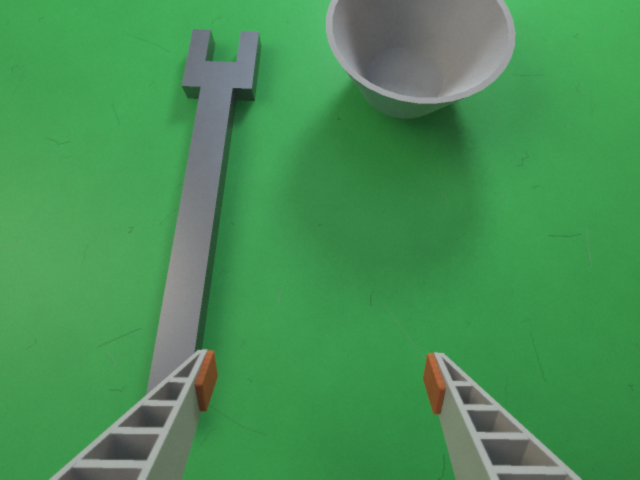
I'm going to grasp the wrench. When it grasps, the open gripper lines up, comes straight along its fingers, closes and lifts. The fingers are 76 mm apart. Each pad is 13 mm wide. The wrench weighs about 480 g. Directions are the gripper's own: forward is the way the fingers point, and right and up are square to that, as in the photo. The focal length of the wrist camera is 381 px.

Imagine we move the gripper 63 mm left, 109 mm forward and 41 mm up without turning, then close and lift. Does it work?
Yes
